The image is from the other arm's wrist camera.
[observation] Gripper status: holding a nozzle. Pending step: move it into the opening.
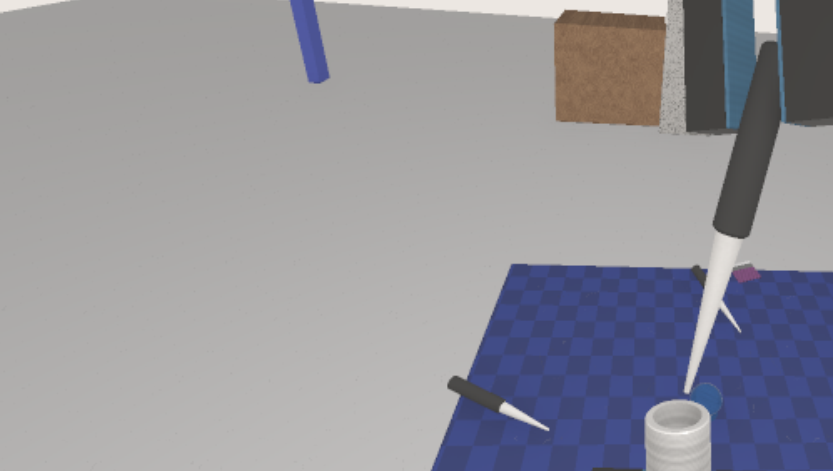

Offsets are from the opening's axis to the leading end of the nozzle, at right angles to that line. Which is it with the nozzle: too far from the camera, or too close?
Too close to the camera, 3.2 mm.

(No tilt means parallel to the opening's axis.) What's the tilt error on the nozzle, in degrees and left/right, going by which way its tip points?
17° left

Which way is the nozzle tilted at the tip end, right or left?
Left

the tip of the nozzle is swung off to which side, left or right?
left

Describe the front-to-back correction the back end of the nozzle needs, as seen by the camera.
Leaning away from the camera

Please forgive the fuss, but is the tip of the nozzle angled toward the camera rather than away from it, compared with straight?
No

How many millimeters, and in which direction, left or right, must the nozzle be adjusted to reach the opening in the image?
2.5 mm, left

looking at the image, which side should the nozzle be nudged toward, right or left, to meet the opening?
left

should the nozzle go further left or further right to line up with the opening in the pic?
further left
